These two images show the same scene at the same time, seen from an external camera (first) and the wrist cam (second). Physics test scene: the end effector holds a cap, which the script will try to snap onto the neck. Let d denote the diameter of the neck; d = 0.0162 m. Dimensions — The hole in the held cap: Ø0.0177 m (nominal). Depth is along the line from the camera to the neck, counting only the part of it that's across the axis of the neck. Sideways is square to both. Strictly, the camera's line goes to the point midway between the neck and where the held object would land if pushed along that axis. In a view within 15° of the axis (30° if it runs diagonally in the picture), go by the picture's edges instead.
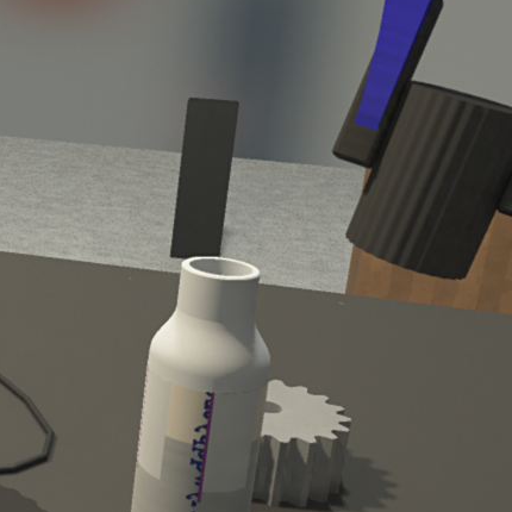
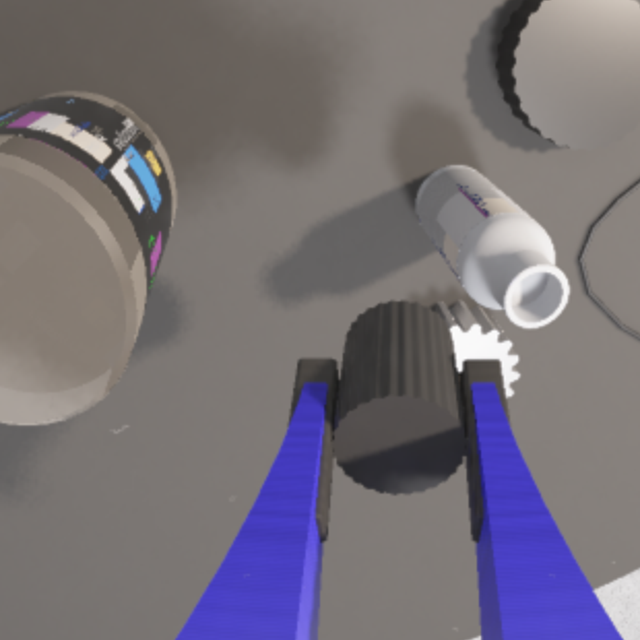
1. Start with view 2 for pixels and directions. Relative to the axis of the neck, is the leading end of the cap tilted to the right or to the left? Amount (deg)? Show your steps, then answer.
Leading end at (399, 347)
30 mm back along its center line: (399, 441)
If it were straight, that would be at (434, 434)
The difference has a component of 32.9 px to the left
At about 5.74 px/mm, that's 32.9 / 5.74 = 5.7 mm
Its tail end leans asin(5.7 / 30) = 11° that way, so its leading end points to the right
Answer: right, 11°
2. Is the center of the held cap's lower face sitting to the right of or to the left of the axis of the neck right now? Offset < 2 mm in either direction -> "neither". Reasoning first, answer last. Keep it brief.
Leading end at (399, 347), neck at (537, 297)
Gap along the axis ≈ 8.6 mm
Pushed straight on, it lands at (391, 328)
Its miss has a component of 140.0 px to the left
Scale that way ≈ 4.44 px/mm
Offset = 140.0 / 4.44 = 31.5 mm
Answer: left
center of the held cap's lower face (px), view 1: (404, 254)
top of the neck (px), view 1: (220, 267)
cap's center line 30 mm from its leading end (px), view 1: (467, 108)
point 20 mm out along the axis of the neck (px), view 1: (232, 174)
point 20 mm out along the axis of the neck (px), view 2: (574, 339)
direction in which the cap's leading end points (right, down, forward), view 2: [0.00, -0.37, 0.93]
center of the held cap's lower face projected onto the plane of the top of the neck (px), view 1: (397, 296)
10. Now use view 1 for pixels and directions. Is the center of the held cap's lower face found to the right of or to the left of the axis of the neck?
right
